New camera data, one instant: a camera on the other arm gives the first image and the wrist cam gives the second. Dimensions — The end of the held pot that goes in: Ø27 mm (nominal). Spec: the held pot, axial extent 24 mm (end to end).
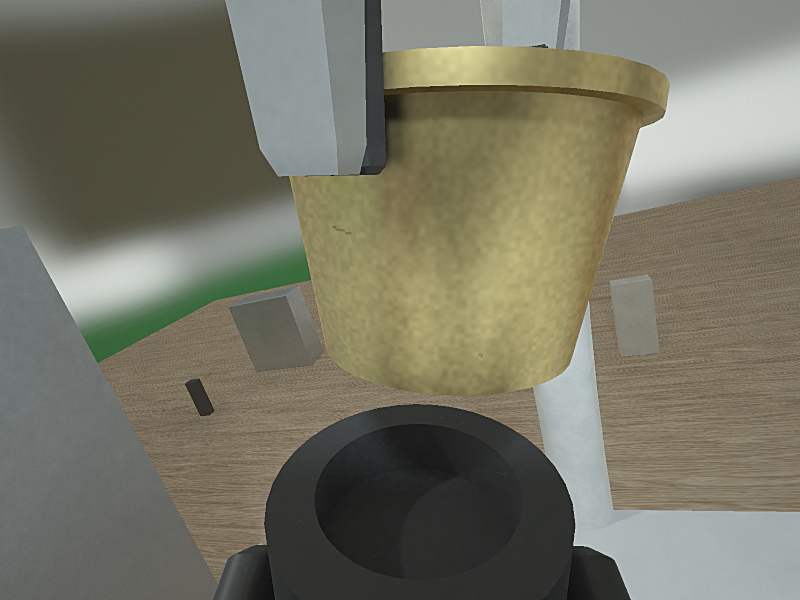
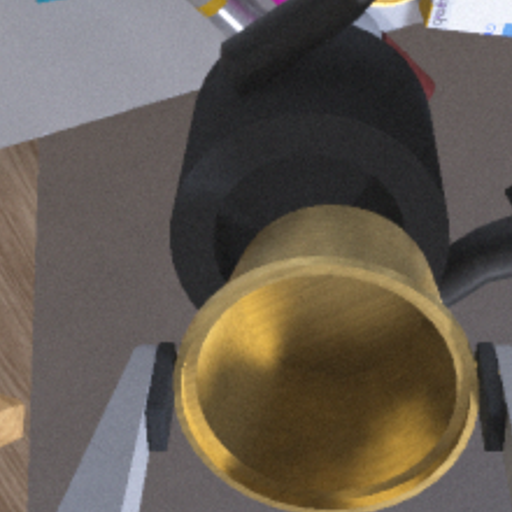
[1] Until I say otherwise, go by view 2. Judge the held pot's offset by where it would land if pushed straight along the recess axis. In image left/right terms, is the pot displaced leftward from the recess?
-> No

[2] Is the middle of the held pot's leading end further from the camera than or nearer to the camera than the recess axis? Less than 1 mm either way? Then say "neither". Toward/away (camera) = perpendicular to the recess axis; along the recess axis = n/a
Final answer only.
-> Nearer

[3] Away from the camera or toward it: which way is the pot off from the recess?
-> toward

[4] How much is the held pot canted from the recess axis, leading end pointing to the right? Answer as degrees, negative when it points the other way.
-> 2.8
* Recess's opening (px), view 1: (417, 483)
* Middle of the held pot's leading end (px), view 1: (445, 338)
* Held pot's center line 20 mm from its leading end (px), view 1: (450, 154)
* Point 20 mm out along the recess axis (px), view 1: (415, 359)
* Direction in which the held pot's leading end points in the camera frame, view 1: [0.00, 0.97, 0.25]
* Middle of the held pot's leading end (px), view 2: (334, 294)
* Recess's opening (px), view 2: (309, 243)
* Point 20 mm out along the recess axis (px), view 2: (308, 311)
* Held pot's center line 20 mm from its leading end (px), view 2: (327, 377)
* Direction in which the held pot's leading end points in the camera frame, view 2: [0.05, -0.53, 0.85]
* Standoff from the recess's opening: 25.6 mm
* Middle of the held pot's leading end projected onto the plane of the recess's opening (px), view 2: (333, 207)
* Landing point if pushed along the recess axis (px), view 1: (443, 517)
